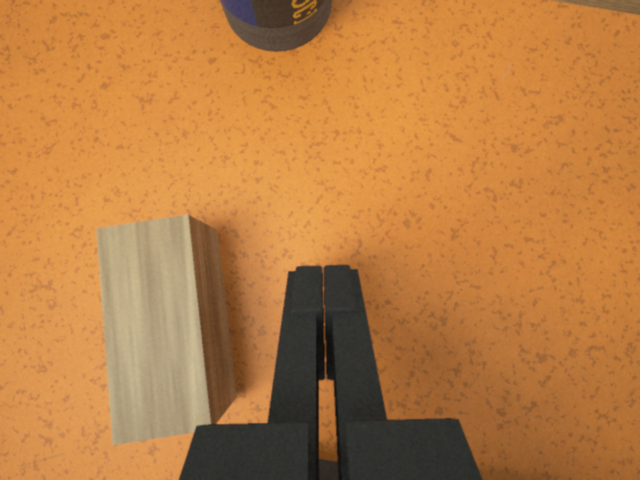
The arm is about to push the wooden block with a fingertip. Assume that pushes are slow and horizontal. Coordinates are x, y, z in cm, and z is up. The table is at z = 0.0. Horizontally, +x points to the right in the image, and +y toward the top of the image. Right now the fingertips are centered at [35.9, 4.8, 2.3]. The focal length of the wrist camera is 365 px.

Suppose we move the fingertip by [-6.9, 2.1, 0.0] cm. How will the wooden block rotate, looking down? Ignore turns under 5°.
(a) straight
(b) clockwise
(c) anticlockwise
c

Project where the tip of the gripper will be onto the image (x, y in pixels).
[128, 238]

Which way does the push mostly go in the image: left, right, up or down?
left

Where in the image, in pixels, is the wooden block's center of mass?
[173, 320]

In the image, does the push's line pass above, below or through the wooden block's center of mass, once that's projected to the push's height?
Above it

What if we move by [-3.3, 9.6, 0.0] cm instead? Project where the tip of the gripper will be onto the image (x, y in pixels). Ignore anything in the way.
[236, 41]

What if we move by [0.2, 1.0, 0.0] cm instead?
[330, 268]

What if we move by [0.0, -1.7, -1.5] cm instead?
[323, 342]
